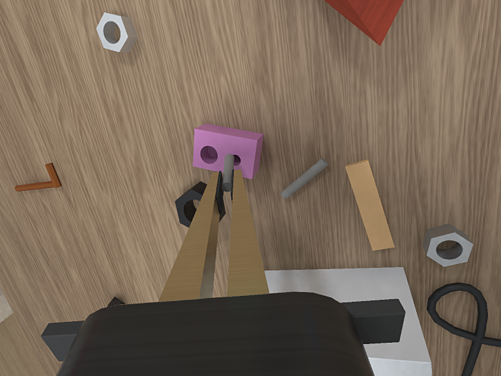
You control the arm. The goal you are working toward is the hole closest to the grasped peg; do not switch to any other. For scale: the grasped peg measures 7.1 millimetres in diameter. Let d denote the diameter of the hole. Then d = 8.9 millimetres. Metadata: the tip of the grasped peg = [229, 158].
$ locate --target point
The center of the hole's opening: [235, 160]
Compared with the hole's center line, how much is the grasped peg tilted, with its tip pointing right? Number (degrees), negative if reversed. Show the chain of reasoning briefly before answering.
Tip at [229, 158]
30 mm back along its center line: [228, 176]
If it were straight, that would be at [215, 170]
The difference has a component of 12.0 px right
At about 1.4 px/mm, that's 12.0 / 1.4 = 8.6 mm
Its tail end leans asin(8.6 / 30) = 17° that way, so its tip points left
So: -17
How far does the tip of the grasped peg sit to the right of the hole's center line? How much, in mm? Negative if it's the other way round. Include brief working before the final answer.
Tip at [229, 158], hole at [235, 160]
Gap along the axis ≈ 6.4 mm
Pushed straight in, it lands at [232, 155]
Its miss has a component of 3.1 px left
Scale that way ≈ 1.22 px/mm
Offset = 3.1 / 1.22 = 2.5 mm
So: -2.5
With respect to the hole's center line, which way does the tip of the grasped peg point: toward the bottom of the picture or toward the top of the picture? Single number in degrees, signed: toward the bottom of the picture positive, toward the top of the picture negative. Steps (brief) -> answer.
Tip at [229, 158]
30 mm back along its center line: [228, 176]
If it were straight, that would be at [215, 170]
The difference has a component of 4.9 px toward the bottom of the picture
At about 1.38 px/mm, that's 4.9 / 1.38 = 3.6 mm
Its tail end leans asin(3.6 / 30) = 7° that way, so its tip points toward the top of the picture
So: -7
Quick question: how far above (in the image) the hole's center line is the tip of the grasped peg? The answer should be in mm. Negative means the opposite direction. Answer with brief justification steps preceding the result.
Tip at [229, 158], hole at [235, 160]
Gap along the axis ≈ 6.4 mm
Pushed straight in, it lands at [232, 155]
Its miss has a component of 4.4 px toward the top of the picture
Scale that way ≈ 1.22 px/mm
Offset = 4.4 / 1.22 = 3.6 mm
So: 3.6
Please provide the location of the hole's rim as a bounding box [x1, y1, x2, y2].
[229, 154, 240, 165]
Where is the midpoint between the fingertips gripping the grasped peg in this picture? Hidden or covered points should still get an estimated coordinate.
[228, 178]
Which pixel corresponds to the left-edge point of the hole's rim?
[229, 159]
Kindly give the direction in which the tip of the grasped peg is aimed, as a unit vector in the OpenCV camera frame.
[0.03, -0.50, 0.87]
